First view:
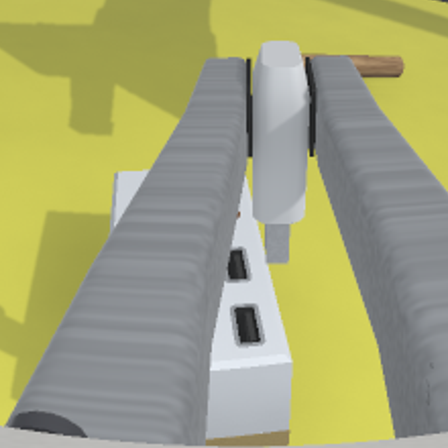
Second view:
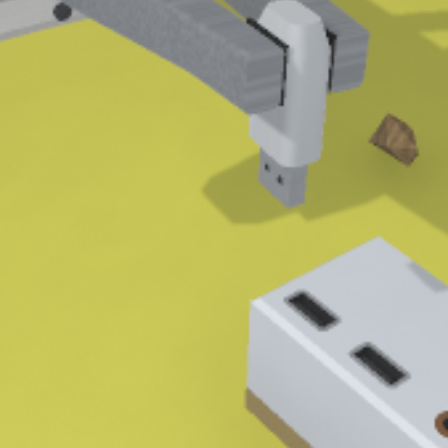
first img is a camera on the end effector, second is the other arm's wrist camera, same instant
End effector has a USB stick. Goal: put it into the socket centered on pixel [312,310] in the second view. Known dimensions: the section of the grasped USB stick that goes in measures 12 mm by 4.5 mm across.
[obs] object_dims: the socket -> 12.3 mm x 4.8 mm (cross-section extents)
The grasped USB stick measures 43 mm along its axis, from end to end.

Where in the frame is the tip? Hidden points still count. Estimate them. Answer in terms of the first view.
(276, 245)

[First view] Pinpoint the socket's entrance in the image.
(247, 324)

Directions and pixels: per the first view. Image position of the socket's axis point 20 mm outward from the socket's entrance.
(245, 265)

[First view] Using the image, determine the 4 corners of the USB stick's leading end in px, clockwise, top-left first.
(264, 227), (285, 227), (288, 264), (265, 264)

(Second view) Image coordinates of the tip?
(281, 192)

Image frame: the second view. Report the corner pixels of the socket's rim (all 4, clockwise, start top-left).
(287, 300), (302, 292), (337, 320), (322, 328)

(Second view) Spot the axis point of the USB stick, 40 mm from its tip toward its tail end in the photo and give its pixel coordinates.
(292, 26)

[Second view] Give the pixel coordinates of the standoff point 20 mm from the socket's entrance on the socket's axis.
(319, 244)

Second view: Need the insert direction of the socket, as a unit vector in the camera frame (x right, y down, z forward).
[-0.11, 0.67, 0.73]

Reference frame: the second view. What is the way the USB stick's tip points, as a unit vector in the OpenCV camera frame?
[-0.11, 0.67, 0.74]

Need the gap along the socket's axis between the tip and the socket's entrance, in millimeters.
32.0 mm

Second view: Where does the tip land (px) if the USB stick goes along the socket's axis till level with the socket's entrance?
(273, 301)

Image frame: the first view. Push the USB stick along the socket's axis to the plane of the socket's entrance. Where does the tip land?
(274, 345)

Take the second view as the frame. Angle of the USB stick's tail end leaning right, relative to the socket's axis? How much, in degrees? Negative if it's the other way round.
-1

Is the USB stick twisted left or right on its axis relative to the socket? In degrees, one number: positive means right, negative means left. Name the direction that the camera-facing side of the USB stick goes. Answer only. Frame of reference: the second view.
-8

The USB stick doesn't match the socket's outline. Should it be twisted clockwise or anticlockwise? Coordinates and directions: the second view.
anticlockwise

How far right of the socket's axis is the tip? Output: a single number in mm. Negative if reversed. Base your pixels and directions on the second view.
-9.4

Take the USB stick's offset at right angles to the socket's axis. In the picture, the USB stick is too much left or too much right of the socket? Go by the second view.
Too much left

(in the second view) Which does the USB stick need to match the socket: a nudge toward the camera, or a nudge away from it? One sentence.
It needs a nudge toward the camera.

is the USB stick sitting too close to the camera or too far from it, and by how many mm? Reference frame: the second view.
too far from the camera, 1.9 mm
